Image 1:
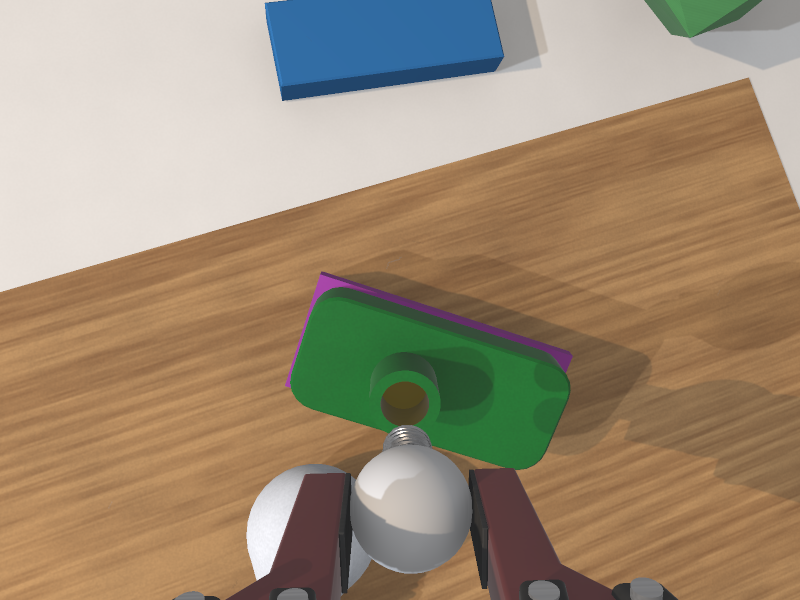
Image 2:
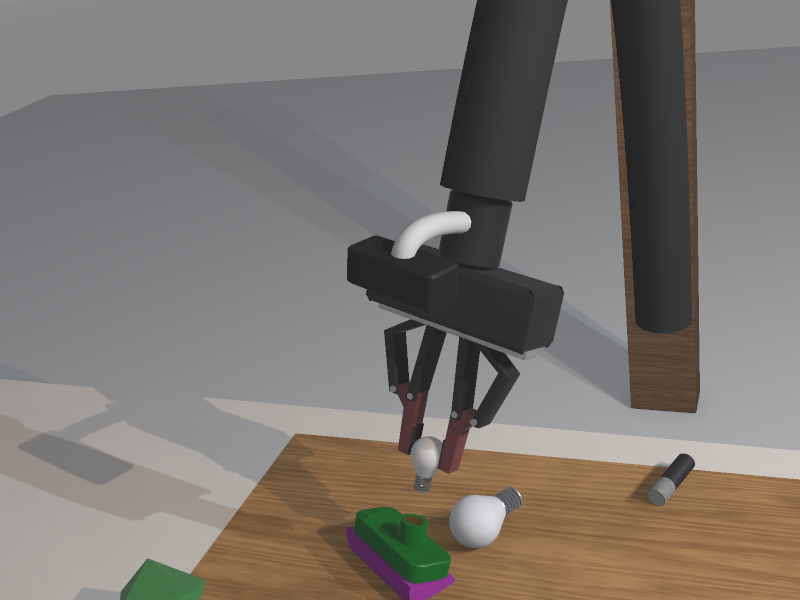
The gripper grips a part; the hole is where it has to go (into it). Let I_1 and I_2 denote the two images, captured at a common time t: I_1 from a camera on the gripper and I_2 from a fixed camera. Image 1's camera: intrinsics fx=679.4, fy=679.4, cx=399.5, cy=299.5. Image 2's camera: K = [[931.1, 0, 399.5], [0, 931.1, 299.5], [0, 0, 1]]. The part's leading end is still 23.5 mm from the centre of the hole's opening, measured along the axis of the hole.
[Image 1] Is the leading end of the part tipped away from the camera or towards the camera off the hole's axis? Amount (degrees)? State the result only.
0.0°
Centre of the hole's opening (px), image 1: (404, 404)
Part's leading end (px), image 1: (407, 446)
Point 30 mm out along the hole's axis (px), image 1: (408, 456)
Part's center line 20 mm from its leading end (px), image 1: (409, 489)
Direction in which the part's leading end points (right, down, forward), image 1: [-0.02, -0.25, 0.97]
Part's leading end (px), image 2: (421, 489)
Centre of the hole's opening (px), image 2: (414, 520)
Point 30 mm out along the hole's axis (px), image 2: (422, 481)
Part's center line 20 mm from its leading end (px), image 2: (426, 463)
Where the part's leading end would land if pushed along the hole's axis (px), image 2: (415, 520)
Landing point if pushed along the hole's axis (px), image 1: (404, 406)
